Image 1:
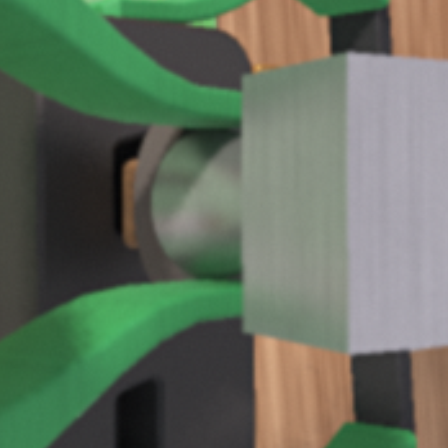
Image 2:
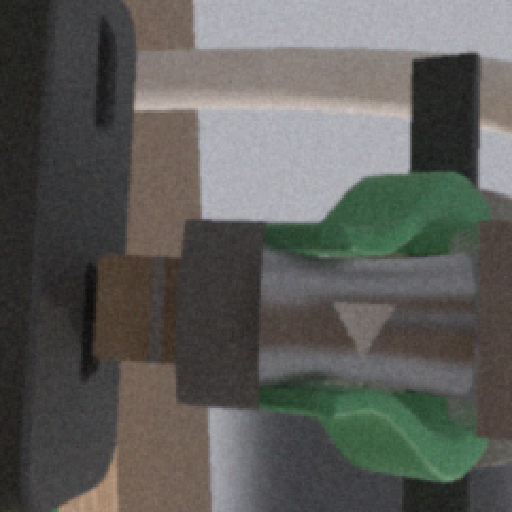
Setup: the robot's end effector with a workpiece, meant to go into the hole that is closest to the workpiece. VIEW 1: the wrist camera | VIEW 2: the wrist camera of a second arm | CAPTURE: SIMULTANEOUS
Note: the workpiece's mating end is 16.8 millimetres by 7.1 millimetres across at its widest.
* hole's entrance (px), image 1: (138, 188)
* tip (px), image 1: (142, 204)
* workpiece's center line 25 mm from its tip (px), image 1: (213, 203)
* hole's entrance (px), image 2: (92, 322)
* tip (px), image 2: (100, 306)
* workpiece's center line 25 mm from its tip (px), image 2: (257, 315)
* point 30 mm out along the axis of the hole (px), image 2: (280, 334)
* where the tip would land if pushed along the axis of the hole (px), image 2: (93, 305)
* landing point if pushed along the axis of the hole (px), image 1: (138, 204)

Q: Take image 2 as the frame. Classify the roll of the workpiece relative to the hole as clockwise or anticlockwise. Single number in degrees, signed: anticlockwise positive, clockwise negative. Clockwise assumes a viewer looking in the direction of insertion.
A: 0

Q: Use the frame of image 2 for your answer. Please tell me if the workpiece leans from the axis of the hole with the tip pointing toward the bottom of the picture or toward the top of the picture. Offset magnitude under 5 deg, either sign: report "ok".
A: ok

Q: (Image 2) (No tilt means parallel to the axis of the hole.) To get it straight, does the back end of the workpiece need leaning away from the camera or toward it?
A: Toward the camera

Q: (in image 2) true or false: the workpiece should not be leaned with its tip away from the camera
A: false

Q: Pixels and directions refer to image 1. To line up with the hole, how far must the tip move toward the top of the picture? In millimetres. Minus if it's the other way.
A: 2.7

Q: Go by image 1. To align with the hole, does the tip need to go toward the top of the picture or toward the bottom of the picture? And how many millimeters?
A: 2.7 mm up
